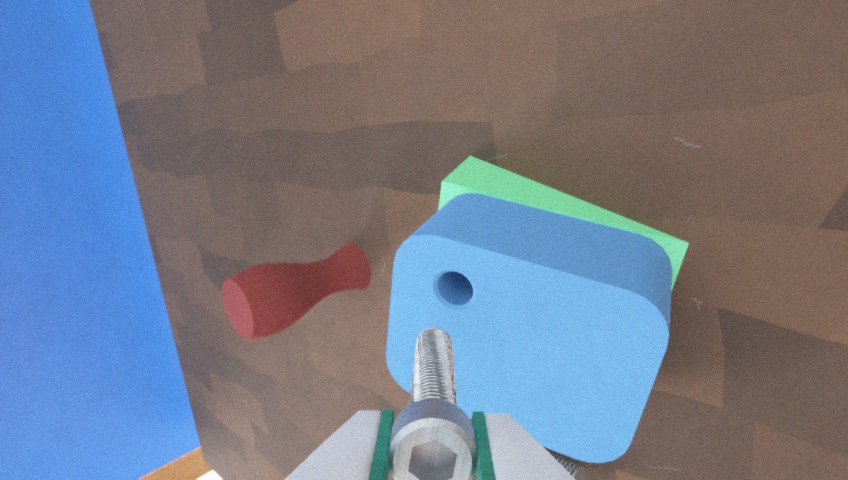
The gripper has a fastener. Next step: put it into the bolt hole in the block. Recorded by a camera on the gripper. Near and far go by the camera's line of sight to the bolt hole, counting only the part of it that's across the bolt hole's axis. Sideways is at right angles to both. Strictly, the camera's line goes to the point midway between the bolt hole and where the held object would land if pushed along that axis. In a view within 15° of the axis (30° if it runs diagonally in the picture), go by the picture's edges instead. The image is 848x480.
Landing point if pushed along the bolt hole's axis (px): (448, 323)
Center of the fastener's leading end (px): (433, 343)
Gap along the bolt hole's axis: 10.9 mm
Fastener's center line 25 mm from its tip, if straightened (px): (392, 402)
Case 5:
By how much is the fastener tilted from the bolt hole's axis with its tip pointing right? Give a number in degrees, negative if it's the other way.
-11
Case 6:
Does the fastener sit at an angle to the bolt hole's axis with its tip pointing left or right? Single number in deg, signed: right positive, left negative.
-11
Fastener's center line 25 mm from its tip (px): (433, 384)
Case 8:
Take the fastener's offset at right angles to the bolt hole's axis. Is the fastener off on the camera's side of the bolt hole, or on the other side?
the other side
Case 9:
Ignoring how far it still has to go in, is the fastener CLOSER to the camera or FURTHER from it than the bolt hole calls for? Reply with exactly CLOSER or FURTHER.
FURTHER
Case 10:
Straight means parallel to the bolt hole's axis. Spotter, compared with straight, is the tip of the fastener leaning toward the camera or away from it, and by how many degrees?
Away from the camera, 24°
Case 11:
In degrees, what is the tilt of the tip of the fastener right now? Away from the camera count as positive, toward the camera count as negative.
+24°
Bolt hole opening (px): (453, 290)
